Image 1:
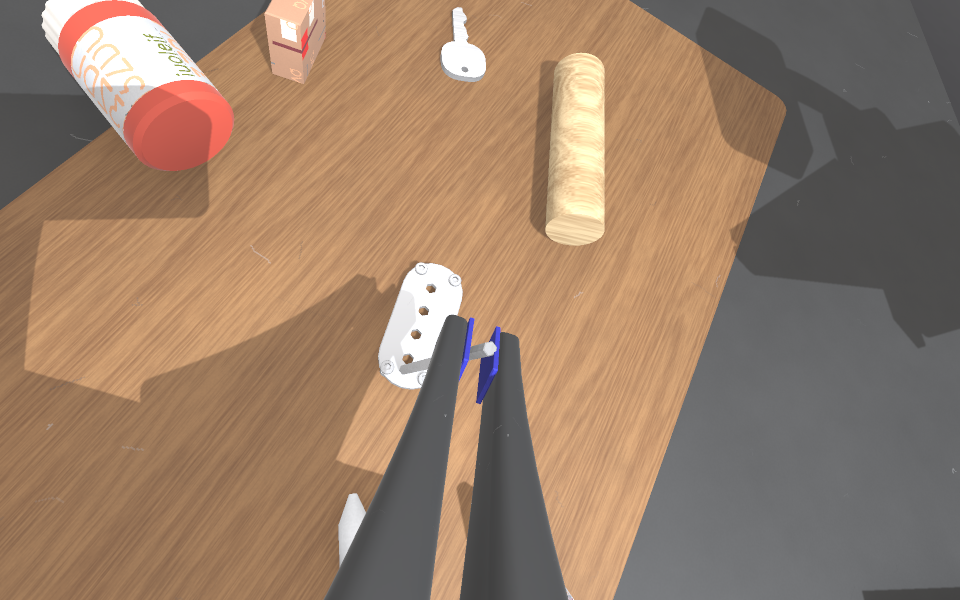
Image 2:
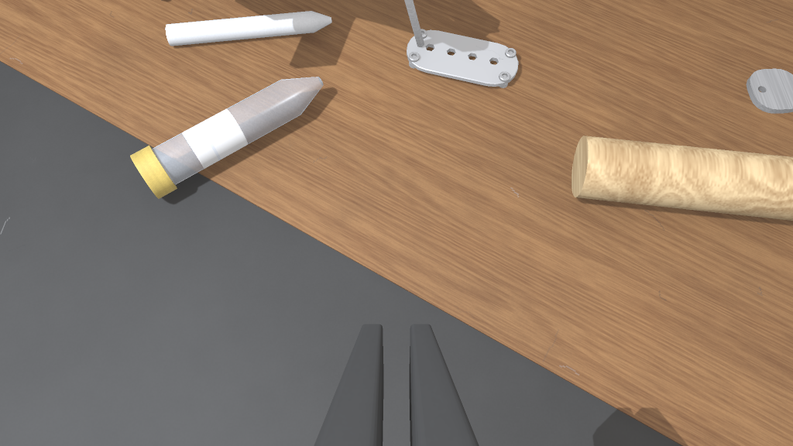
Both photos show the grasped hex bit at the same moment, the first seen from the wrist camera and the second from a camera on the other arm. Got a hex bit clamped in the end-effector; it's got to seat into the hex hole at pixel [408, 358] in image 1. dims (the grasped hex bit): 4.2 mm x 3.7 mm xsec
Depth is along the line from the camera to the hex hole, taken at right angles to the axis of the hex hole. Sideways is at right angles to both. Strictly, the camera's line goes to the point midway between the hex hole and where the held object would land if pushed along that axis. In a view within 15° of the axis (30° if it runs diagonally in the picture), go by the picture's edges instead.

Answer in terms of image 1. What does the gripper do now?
Swing the hex bit's rear end 13° left and 6° away from the camera, pivoting on its tip. Shift the hex bit 5.0 mm away from the camera. Then slide it straight in.
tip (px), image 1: (403, 369)
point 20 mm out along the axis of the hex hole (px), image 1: (415, 343)
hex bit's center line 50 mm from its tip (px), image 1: (448, 358)
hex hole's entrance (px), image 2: (430, 47)
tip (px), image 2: (420, 44)
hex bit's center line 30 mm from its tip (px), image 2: (411, 9)
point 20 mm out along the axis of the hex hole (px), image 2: (432, 18)
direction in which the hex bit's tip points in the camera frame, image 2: [0.18, 0.25, 0.95]
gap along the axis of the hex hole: 0.6 mm
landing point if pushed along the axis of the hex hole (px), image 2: (420, 45)
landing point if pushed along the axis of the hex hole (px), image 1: (403, 370)
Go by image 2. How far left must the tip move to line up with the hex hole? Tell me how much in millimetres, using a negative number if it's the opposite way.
-4.9
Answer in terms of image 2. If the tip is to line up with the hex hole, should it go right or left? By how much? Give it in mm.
right, 4.9 mm
